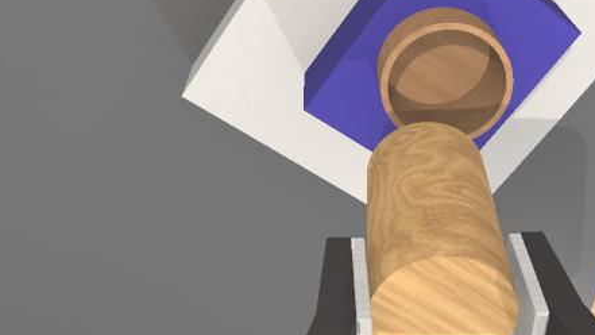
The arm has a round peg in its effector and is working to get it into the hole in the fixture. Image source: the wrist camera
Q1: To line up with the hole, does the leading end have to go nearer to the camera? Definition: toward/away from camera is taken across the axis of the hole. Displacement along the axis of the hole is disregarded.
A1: yes
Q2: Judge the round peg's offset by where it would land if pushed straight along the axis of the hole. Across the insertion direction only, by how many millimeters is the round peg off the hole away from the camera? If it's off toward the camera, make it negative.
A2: +15.0 mm
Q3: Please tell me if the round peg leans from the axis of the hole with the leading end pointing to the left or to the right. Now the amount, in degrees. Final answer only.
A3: 3.0° right
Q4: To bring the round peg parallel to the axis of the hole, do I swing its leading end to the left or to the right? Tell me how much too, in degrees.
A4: 3.0° left
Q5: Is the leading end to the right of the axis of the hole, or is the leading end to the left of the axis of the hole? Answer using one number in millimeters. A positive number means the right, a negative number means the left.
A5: -10.3
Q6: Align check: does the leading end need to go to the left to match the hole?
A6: no
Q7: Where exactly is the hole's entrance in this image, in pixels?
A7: [447, 86]
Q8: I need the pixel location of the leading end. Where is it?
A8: [425, 175]
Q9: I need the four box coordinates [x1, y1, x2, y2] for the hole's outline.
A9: [387, 29, 506, 139]
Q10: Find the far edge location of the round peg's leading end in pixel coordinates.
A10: [440, 222]
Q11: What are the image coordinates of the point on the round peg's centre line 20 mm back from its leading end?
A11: [432, 225]
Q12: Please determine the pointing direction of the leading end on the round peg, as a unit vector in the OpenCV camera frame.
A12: [0.04, -0.55, 0.83]
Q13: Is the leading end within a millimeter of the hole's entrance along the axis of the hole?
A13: no
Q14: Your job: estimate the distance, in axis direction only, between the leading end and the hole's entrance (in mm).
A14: 9.1
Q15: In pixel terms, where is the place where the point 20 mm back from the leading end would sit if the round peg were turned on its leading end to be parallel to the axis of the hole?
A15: [437, 225]
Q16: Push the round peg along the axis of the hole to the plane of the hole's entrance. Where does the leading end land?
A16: [421, 155]
